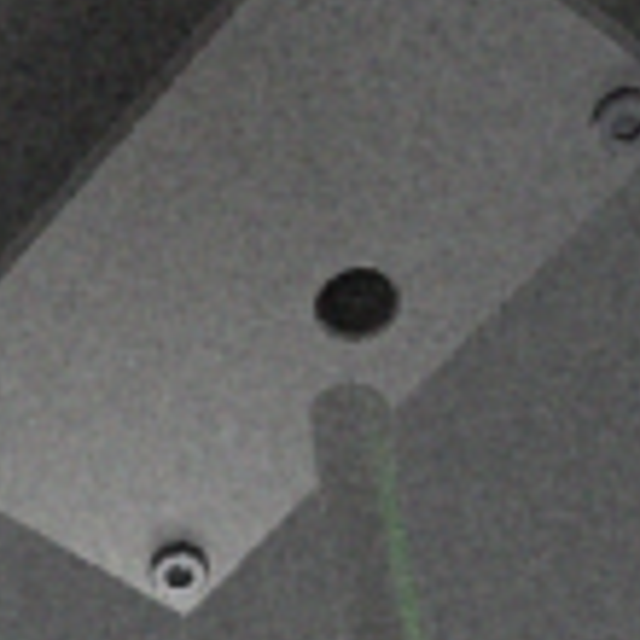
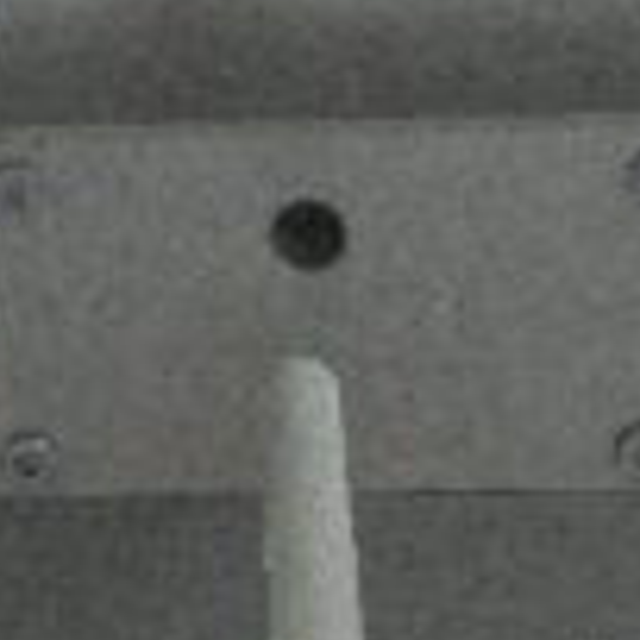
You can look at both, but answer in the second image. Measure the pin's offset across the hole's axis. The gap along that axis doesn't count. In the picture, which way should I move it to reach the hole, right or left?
right
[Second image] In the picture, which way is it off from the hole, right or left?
left
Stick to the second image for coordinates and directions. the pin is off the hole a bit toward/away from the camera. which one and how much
away, 5.5 mm
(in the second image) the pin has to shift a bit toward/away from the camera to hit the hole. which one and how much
toward, 5.5 mm
